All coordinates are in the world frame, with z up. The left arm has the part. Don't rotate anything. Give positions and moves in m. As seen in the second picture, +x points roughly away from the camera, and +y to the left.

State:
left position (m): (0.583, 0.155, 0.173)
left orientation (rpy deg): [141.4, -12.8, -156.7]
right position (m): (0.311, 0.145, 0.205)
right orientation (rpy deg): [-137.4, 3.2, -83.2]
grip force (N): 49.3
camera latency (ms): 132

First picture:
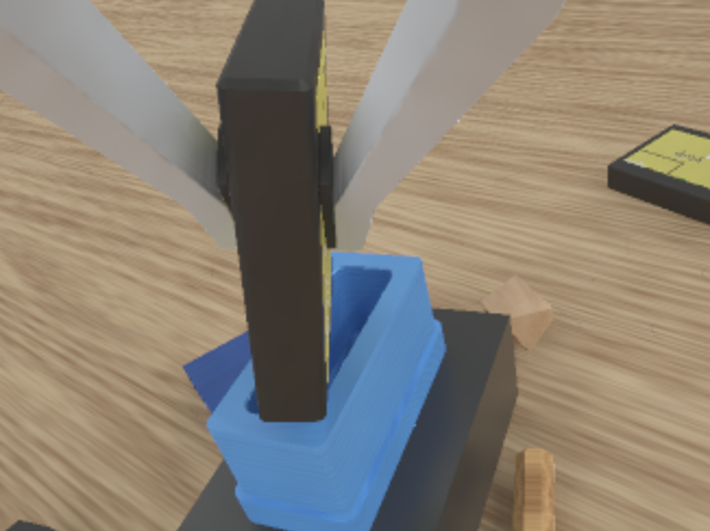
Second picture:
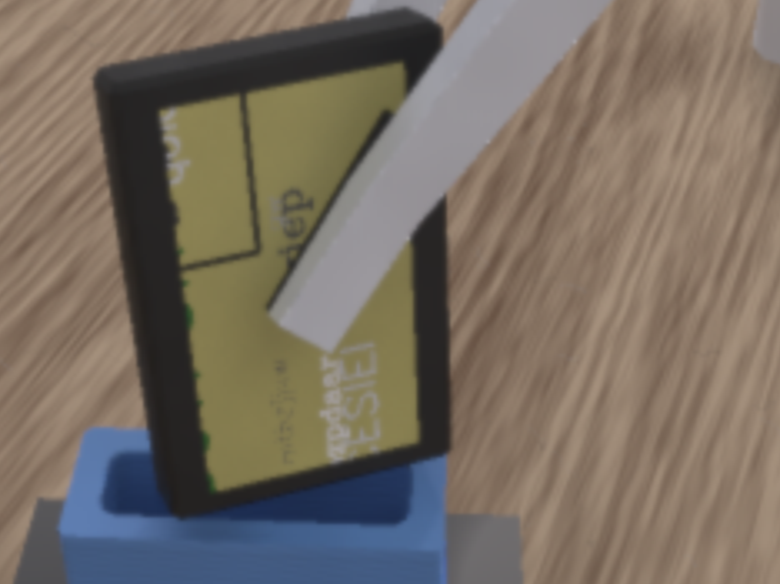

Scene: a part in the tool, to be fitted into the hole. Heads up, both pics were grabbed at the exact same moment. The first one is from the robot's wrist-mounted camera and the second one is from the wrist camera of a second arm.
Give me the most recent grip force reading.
49.3 N
